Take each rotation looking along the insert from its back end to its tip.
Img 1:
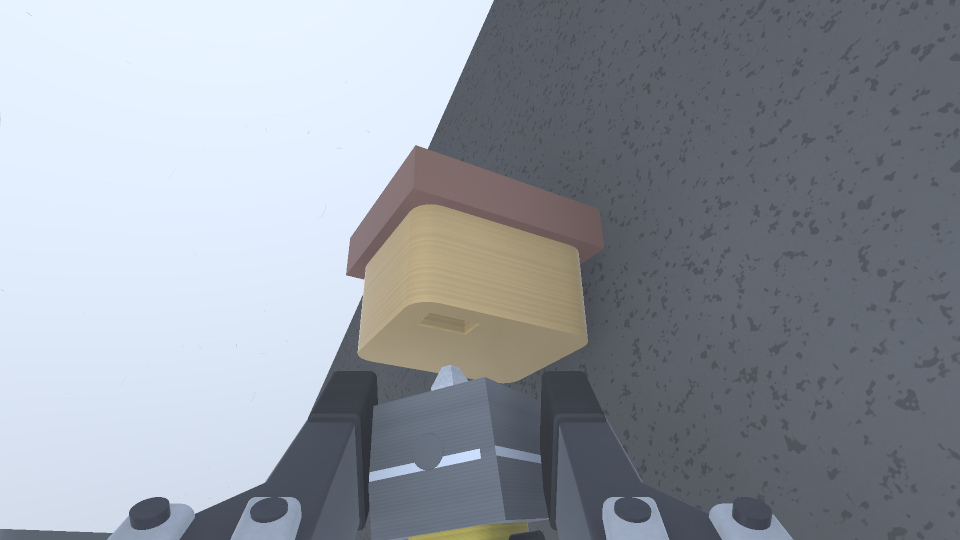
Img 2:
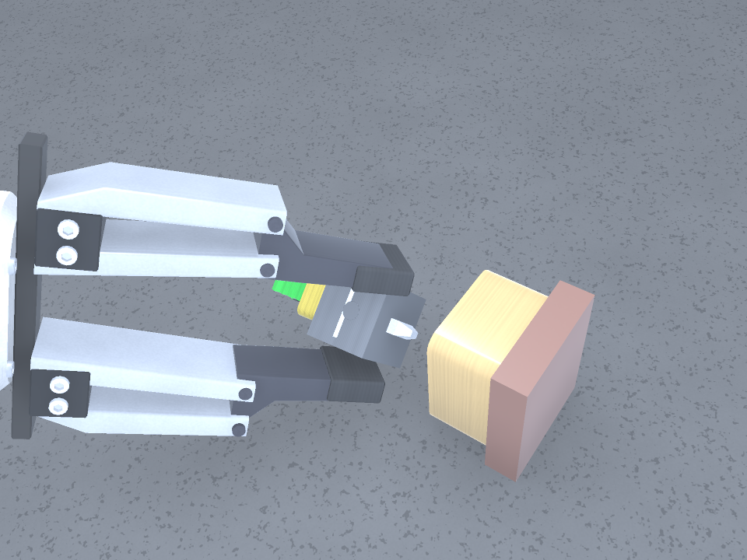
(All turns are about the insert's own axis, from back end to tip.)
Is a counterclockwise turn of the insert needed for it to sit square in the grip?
No
